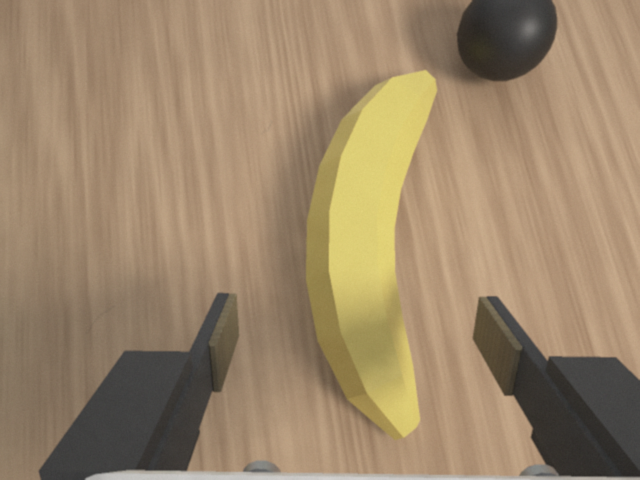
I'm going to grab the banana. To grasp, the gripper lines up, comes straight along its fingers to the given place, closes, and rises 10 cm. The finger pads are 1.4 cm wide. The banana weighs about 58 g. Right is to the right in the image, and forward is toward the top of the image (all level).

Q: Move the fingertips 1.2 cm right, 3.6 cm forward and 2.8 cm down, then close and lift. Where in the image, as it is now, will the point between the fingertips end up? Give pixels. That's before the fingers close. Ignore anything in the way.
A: (383, 221)

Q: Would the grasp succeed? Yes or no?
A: Yes

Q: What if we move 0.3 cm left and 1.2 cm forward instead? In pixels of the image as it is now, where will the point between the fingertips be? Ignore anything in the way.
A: (344, 272)

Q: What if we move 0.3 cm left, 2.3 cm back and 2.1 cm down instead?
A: (341, 396)

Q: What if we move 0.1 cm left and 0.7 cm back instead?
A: (353, 342)
